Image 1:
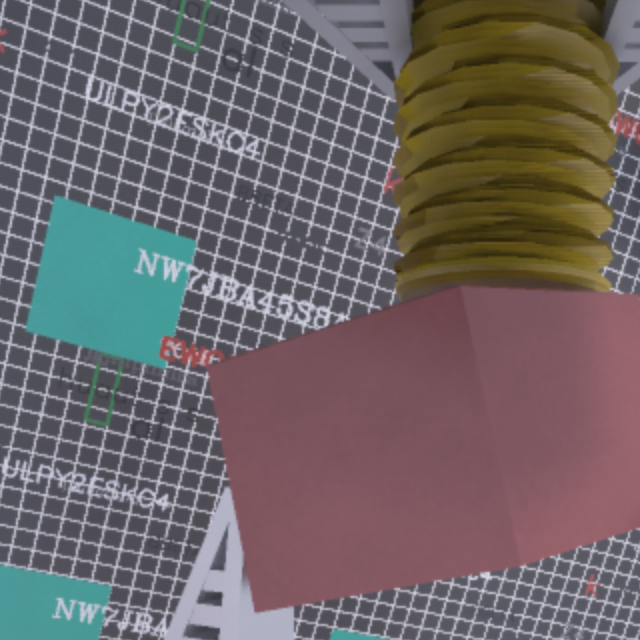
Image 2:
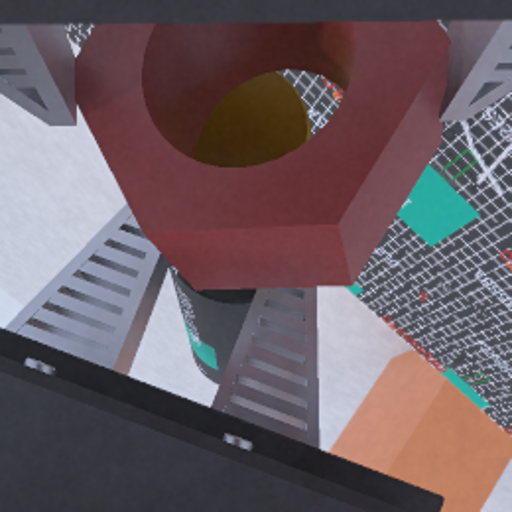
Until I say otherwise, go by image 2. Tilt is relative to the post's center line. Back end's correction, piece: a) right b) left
a

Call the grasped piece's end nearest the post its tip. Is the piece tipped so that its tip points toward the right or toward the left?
Its tip points toward the right.

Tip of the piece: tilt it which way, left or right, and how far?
14° to the left

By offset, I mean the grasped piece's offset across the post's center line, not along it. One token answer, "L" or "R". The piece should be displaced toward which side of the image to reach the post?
L

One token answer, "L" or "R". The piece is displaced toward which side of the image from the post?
R

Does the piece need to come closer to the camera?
No.
